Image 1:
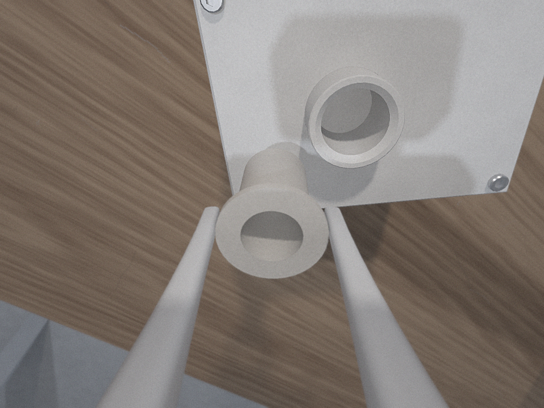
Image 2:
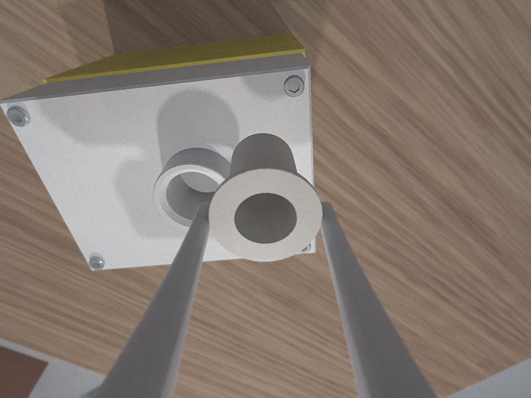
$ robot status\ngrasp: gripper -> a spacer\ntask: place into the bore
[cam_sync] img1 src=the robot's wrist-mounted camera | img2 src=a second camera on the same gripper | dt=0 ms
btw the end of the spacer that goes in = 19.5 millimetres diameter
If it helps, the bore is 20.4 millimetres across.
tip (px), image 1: (274, 177)
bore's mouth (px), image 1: (356, 125)
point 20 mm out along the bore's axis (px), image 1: (375, 152)
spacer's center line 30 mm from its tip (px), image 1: (271, 236)
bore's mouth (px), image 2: (194, 200)
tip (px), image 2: (262, 162)
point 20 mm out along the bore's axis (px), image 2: (180, 236)
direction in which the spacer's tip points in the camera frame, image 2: [-0.03, -0.53, 0.84]
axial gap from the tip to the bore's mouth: 3 mm
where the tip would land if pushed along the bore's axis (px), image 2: (262, 159)
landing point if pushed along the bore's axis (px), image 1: (274, 173)
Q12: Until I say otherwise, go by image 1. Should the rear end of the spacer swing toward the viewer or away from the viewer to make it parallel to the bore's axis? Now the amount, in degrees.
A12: away, 0.7 degrees
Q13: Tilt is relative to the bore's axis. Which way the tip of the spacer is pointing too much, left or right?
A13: It points too much to the right.
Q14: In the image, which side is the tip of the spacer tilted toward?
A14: Right
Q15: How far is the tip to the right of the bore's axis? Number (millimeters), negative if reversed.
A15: -28
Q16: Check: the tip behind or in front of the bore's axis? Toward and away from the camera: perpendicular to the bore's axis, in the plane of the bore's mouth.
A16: behind
